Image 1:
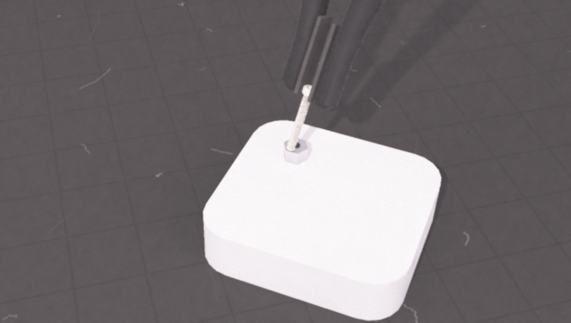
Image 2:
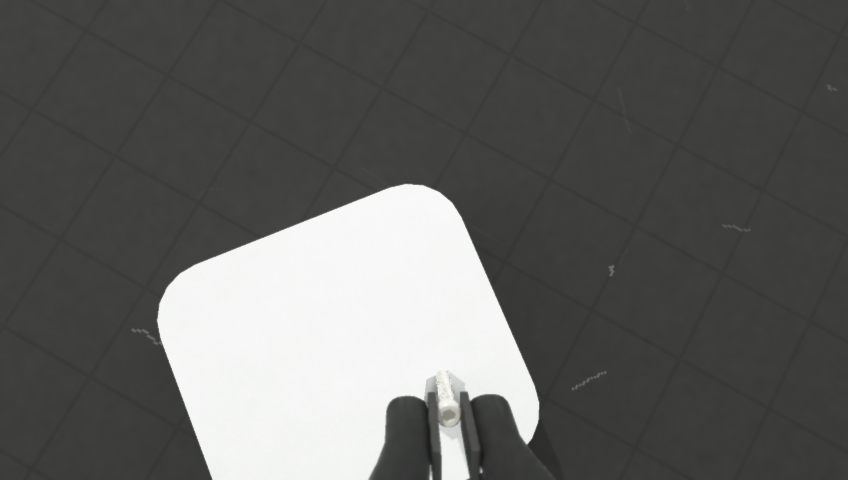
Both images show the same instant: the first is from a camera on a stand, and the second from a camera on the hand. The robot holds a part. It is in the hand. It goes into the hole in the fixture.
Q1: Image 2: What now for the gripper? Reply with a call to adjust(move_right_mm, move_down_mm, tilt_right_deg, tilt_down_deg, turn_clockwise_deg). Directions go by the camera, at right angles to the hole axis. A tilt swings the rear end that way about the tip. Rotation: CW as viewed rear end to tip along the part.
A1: adjust(0.5, 3.3, 1, -20, 0)
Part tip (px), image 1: x=290, y=148
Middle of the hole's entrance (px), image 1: x=295, y=145
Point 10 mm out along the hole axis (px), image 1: x=297, y=123
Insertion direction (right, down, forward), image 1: [-0.03, 0.75, 0.66]
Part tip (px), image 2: x=442, y=375
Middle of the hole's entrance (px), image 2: x=445, y=392
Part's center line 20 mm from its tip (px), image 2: x=447, y=408
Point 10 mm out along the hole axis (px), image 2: x=448, y=390
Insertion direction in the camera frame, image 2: [-0.04, 0.19, 0.98]
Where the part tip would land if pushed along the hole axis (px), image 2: x=442, y=376
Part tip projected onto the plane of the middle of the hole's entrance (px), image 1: x=290, y=150
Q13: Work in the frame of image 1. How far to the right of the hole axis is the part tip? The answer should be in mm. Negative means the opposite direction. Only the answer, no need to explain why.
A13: -2
